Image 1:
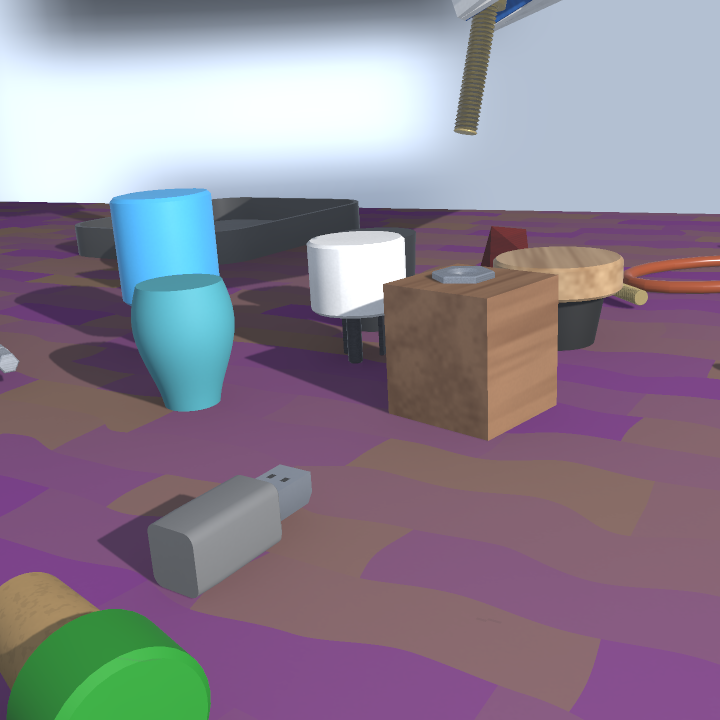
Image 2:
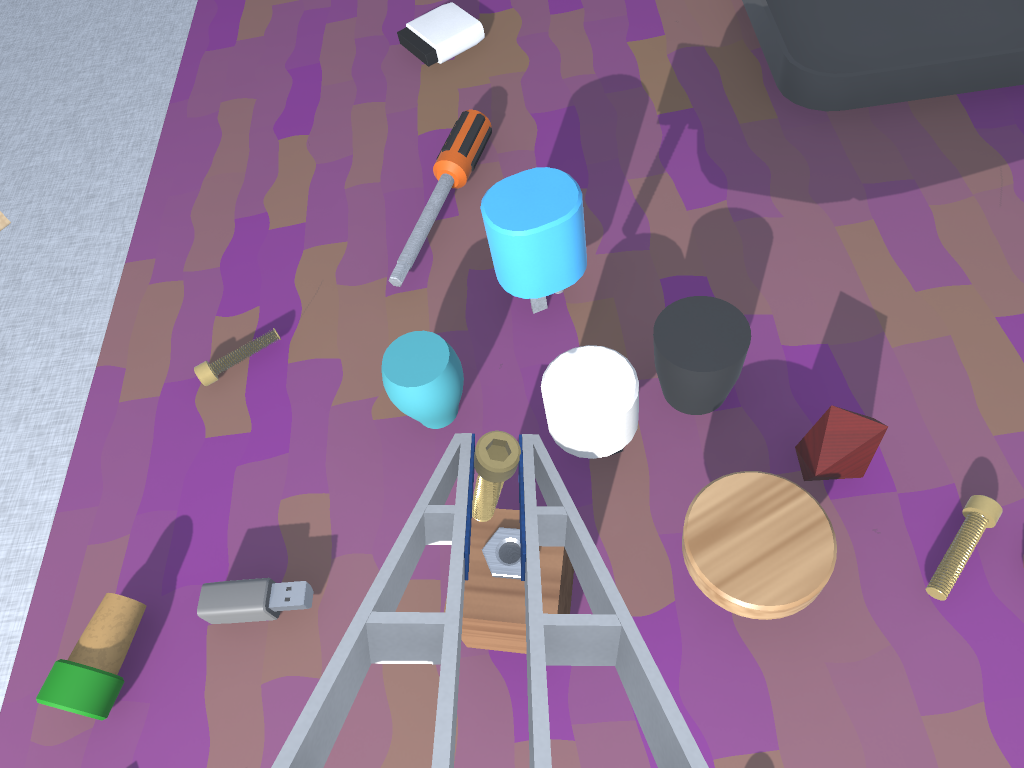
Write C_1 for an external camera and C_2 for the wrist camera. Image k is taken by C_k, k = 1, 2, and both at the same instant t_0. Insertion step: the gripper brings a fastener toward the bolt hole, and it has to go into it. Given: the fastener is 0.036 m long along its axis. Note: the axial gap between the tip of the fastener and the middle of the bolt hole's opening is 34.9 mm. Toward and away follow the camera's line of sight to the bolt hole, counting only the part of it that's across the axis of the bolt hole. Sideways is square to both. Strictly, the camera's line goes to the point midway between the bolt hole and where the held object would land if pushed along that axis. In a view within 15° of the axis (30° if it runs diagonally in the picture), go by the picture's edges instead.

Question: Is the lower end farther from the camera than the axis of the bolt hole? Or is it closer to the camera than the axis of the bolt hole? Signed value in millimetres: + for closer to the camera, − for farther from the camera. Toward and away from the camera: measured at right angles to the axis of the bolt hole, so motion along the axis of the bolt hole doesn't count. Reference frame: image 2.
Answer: +1

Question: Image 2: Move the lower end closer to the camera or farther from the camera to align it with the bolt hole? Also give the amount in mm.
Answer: 1 mm farther

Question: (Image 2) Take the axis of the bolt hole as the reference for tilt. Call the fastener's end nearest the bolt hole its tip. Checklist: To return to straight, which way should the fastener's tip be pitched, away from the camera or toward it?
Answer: The tip should be pitched 9° toward the camera.

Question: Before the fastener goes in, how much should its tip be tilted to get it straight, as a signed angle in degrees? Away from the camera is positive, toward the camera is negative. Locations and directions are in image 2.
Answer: -9°

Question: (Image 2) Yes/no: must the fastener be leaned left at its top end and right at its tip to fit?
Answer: yes

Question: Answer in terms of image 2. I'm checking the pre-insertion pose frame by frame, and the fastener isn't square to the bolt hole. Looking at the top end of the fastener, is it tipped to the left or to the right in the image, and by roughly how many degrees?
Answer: To the right, about 13°

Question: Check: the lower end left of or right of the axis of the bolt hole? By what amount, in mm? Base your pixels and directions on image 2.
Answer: 3 mm left
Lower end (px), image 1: (465,132)
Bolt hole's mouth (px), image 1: (463,271)
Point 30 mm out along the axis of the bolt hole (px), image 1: (461,152)
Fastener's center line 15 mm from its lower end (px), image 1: (475,70)
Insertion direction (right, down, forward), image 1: [0.05, 0.95, 0.29]
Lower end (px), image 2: (482,510)
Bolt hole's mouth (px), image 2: (509,551)
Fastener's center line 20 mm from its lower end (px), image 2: (490,480)
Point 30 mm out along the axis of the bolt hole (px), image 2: (493,509)
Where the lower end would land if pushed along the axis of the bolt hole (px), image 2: (503,559)
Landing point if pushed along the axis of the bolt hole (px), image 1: (467,273)

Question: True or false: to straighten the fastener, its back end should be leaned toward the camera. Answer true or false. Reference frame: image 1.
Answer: true
